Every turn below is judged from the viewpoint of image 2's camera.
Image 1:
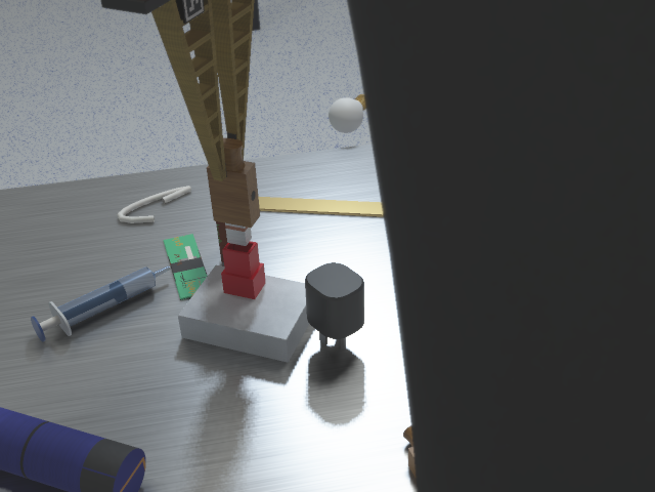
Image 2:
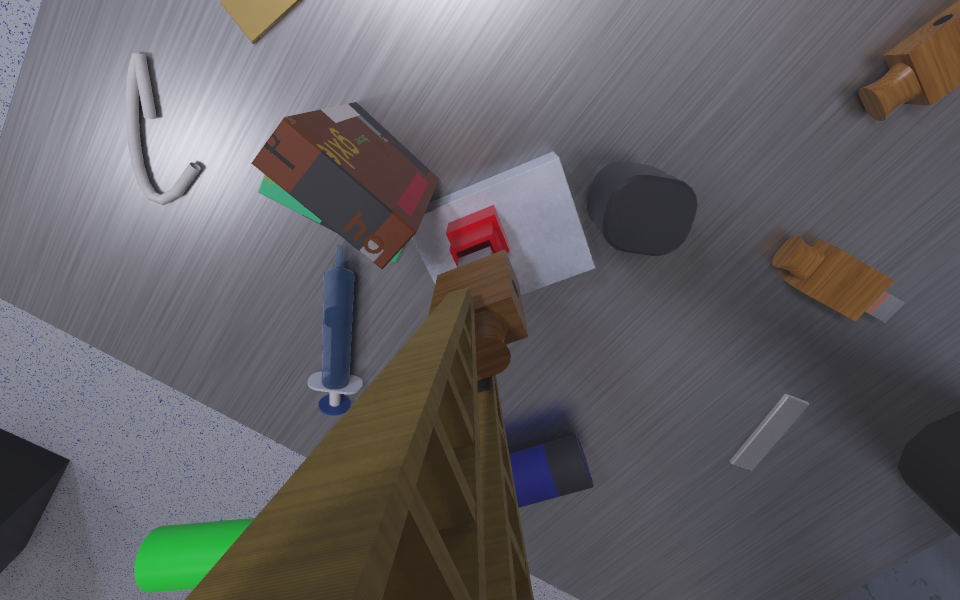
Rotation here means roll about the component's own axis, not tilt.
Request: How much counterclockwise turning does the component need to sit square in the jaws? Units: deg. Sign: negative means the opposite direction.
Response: -6
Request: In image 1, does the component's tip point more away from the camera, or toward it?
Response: away
